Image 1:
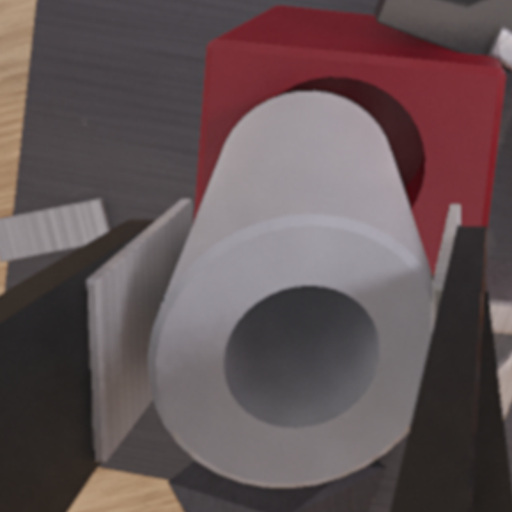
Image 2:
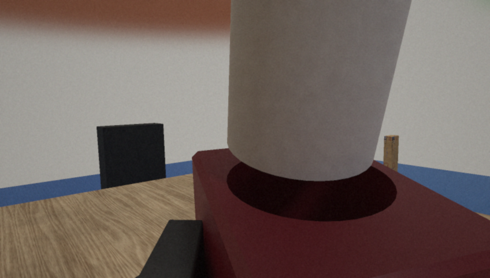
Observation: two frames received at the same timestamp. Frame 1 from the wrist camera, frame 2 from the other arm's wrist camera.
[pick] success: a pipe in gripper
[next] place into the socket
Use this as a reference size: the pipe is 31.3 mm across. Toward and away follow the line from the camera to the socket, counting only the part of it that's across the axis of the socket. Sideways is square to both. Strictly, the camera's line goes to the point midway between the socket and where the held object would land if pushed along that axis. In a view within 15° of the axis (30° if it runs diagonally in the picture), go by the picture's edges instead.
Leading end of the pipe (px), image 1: [307, 174]
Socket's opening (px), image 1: [335, 164]
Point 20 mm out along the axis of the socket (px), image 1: [322, 197]
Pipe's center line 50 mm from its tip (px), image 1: [305, 283]
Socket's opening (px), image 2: [307, 177]
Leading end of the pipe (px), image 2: [298, 143]
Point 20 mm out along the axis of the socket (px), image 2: [312, 82]
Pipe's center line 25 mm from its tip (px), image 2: [313, 21]
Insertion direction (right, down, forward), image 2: [0.01, 0.96, 0.29]
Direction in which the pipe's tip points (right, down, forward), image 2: [-0.05, 0.91, 0.41]
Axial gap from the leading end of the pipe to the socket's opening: 6.4 mm
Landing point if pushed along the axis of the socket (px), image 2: [297, 170]
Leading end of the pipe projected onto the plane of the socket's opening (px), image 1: [312, 164]

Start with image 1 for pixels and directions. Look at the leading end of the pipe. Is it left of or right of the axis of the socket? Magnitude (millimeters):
Left, 4.0 mm

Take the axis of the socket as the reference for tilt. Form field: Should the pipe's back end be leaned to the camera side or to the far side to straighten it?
The back end should be leaned 3° to the far side.

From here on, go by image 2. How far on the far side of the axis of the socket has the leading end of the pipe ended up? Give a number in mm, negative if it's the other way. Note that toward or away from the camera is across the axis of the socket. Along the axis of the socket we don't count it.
3.7
